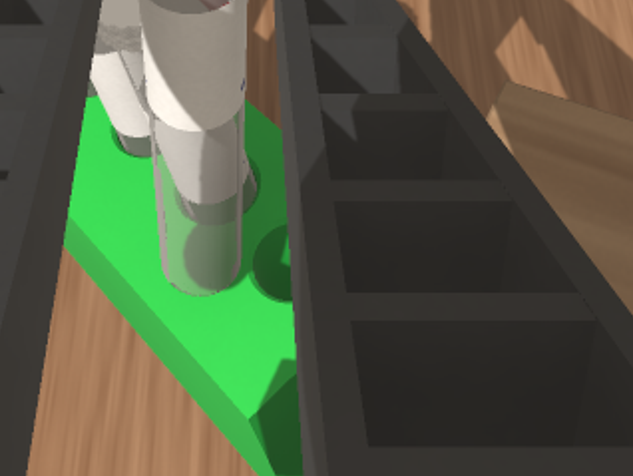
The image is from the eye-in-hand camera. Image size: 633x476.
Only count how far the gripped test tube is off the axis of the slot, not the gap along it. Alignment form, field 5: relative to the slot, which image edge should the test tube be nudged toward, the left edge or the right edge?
Right edge
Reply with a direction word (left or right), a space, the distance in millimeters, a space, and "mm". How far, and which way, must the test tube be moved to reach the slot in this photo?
right 13 mm
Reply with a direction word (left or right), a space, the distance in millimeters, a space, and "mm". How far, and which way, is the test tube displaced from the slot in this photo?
left 13 mm
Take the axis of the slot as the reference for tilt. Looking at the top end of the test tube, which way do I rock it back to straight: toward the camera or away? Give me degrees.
Away from the camera, 6°
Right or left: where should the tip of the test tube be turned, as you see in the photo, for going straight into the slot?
right
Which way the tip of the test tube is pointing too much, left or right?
It points too much to the left.
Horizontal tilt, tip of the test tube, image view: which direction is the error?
Left
